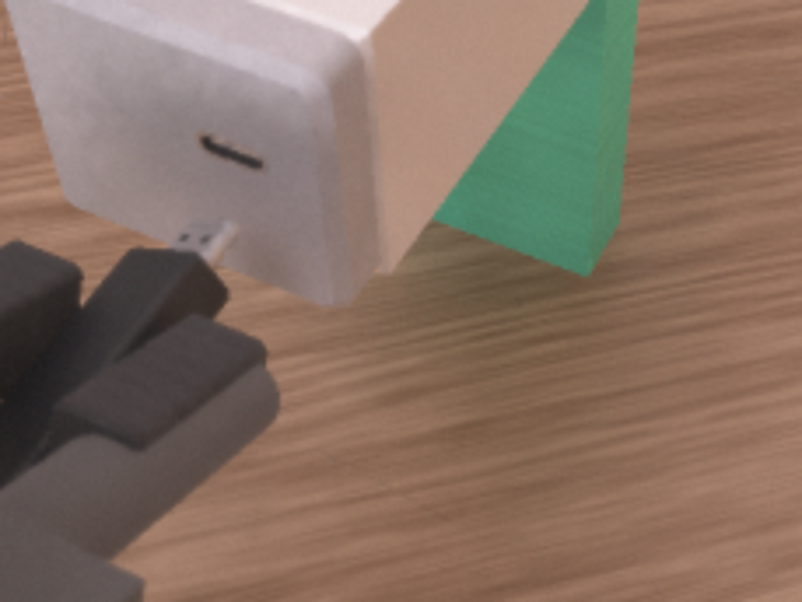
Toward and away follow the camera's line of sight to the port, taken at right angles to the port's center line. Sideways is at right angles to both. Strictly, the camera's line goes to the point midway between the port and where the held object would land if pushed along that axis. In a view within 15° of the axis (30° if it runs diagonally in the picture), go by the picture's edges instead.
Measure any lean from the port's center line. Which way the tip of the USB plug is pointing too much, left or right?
It points too much to the left.
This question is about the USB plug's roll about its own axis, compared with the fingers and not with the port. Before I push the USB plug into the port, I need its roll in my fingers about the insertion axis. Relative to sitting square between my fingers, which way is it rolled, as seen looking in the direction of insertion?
Counterclockwise
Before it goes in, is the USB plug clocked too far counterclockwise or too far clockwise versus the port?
counterclockwise
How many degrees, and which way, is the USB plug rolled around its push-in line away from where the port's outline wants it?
26° counterclockwise.
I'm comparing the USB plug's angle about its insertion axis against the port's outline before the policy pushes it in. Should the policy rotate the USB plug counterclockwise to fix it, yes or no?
No.
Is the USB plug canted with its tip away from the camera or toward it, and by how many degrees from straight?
Tip toward the camera, 4°
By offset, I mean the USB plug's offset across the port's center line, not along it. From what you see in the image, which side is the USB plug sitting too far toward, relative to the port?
The right
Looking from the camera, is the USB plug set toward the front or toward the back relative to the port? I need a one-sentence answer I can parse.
It is set toward the back.
